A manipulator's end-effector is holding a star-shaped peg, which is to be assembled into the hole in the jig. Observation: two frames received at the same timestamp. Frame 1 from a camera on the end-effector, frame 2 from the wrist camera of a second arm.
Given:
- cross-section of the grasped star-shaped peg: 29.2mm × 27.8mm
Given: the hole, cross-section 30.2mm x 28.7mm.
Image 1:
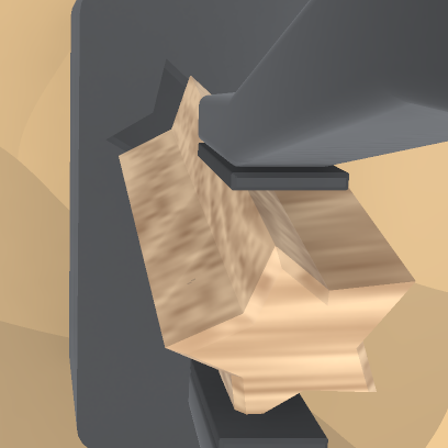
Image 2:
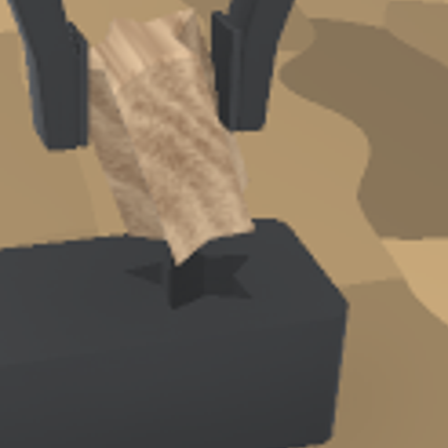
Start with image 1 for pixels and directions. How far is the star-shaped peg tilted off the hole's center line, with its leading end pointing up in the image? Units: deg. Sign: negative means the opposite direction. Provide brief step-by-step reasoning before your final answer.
Leading end at [207, 151]
30 mm back along its center line: [256, 261]
If it were straight, that would be at [260, 188]
The difference has a component of 76.6 px down in the image
At about 7.27 px/mm, that's 76.6 / 7.27 = 10.5 mm
Its back end leans asin(10.5 / 30) = 20° that way, so its leading end points up in the image
Answer: +20
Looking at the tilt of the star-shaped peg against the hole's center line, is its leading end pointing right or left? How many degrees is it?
Left, 1°
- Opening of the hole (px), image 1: [189, 139]
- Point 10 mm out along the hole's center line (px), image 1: [201, 148]
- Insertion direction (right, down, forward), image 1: [-0.05, -0.21, 0.98]
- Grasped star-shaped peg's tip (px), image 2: [198, 222]
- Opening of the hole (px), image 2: [194, 274]
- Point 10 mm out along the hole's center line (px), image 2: [196, 235]
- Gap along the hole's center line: 13.3 mm
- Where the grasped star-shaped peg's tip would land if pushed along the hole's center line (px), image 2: [194, 275]
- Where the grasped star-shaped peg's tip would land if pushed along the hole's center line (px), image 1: [190, 139]
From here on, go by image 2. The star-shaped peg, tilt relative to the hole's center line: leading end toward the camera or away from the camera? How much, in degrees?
Away, 9°
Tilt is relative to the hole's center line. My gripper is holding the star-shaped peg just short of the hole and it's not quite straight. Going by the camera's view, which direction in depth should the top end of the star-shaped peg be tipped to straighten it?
Away from the camera
